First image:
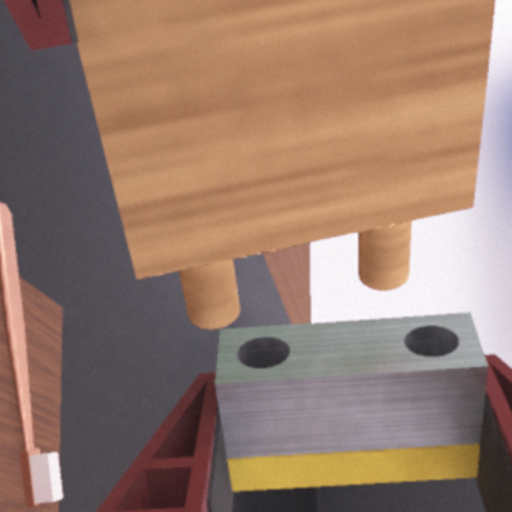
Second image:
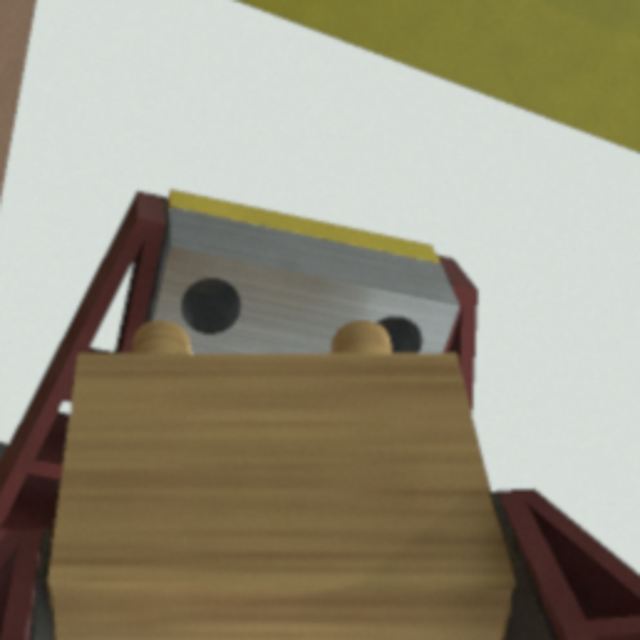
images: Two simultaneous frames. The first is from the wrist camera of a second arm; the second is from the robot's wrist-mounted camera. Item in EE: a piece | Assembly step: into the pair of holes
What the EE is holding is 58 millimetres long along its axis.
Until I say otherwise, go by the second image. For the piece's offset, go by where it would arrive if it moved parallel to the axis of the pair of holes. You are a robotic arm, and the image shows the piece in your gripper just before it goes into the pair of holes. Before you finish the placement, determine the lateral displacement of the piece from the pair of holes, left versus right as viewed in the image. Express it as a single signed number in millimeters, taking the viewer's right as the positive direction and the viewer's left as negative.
-6 mm
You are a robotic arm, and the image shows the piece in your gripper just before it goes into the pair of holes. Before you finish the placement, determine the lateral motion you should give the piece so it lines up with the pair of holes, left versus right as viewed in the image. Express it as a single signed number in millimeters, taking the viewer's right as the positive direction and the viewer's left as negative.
+6 mm
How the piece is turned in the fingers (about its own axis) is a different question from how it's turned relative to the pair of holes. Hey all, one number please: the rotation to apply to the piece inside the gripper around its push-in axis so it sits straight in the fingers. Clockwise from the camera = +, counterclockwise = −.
-4.5°
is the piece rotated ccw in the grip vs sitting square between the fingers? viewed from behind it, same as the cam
no
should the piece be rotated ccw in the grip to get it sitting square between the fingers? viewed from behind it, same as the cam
yes
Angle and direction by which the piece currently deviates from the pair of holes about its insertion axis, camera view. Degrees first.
13.0° counterclockwise
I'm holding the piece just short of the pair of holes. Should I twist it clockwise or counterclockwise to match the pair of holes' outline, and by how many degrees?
Clockwise, 13.0 degrees.
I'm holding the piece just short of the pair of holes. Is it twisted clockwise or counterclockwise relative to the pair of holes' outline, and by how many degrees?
Counterclockwise, 13.0 degrees.
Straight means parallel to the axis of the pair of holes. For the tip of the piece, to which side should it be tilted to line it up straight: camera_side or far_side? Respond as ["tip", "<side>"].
["tip", "far_side"]
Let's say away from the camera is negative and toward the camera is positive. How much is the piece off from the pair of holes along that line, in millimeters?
+3 mm
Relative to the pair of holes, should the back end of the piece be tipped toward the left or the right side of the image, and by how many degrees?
Toward the right side, 2.7 degrees
